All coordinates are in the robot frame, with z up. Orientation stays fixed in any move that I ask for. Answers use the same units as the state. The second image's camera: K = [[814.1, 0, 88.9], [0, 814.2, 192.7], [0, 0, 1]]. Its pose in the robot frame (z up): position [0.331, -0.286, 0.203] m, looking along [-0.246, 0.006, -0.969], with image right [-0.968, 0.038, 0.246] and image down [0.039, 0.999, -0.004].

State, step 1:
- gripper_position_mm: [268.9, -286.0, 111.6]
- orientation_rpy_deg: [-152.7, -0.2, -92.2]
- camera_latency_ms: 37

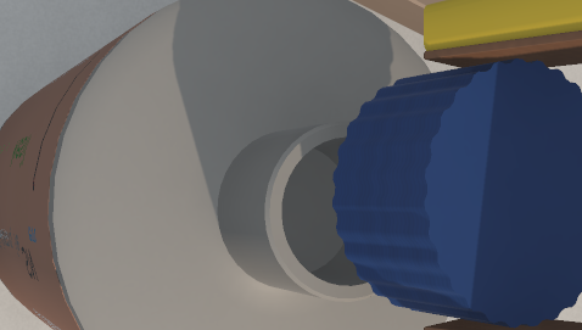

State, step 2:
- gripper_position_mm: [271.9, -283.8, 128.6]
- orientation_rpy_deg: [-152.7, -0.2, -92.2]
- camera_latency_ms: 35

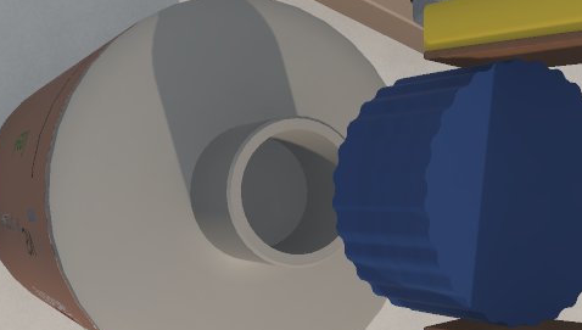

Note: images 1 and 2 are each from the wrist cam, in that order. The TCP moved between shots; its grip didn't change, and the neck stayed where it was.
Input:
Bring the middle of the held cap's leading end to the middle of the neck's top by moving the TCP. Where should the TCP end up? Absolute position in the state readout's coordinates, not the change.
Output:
[277.5, -284.3, 109.4]

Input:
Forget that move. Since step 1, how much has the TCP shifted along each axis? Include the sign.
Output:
[3.0, 2.2, 17.0]

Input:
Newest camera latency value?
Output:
35 ms
